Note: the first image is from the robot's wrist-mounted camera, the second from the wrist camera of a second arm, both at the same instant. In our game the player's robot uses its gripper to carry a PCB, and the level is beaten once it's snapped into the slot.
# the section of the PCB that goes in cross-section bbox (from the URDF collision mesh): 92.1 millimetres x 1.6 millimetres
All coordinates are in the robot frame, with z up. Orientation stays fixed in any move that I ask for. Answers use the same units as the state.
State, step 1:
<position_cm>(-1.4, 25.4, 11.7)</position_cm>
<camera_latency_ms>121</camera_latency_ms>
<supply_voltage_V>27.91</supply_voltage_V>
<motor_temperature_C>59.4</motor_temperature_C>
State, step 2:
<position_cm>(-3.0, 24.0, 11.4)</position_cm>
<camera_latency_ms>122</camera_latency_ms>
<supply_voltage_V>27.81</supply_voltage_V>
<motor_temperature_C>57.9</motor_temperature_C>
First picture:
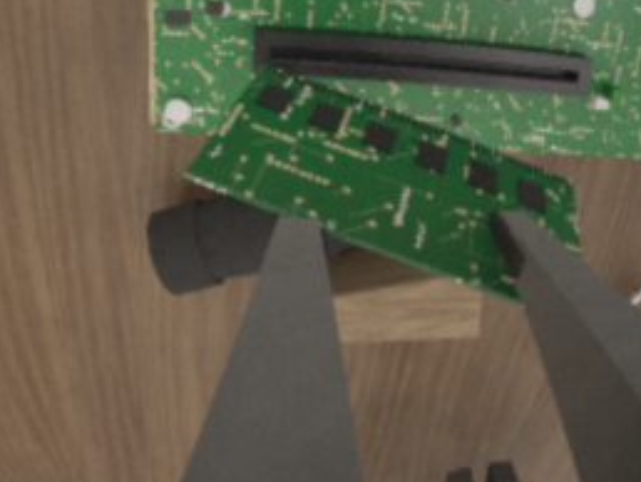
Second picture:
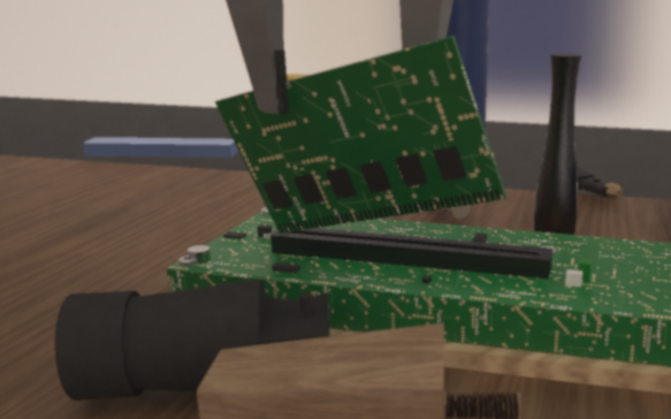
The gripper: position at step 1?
(-1.4, 25.4, 11.7)
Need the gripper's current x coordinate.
-3.0 cm
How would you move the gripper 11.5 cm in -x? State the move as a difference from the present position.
(-11.5, 0.0, 0.0)
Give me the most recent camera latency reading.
122 ms
